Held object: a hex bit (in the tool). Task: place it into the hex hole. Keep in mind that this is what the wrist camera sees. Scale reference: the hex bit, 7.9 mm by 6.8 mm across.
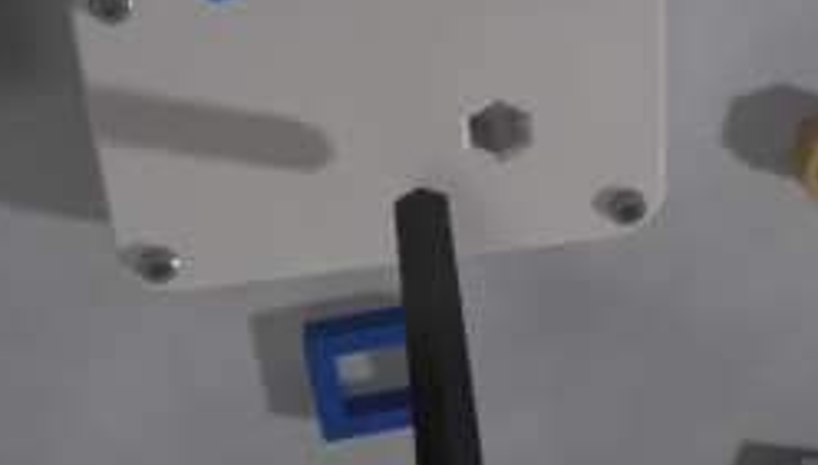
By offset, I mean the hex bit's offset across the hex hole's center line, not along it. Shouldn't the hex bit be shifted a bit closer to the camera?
Yes

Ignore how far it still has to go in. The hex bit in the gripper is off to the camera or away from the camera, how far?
Away from the camera, 3.9 mm.

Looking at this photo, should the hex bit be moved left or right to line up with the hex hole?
It should be moved right.

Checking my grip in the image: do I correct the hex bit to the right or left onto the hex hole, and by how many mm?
Right, 11.3 mm

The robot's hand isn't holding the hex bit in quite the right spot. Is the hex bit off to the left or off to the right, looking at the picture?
It's off to the left.

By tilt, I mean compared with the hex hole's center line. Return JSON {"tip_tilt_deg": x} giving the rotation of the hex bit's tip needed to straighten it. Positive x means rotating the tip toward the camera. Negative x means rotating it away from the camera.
{"tip_tilt_deg": -9.1}
